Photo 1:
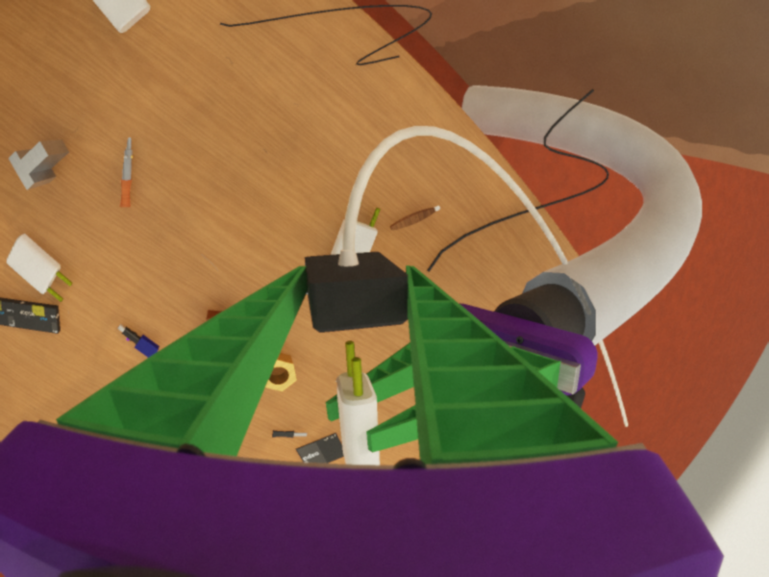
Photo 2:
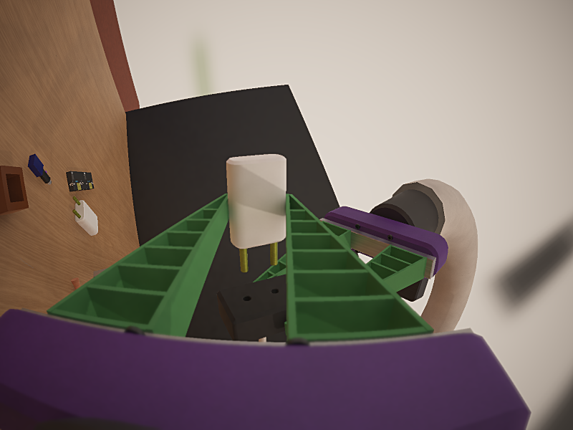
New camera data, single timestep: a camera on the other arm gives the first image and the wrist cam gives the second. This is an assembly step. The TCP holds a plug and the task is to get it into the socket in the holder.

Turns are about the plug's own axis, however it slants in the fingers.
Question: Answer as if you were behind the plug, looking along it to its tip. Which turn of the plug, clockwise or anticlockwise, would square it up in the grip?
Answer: Clockwise
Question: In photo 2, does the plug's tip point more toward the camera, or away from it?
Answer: Away
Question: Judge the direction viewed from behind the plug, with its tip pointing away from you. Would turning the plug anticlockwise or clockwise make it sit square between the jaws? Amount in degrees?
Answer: Clockwise, 27°
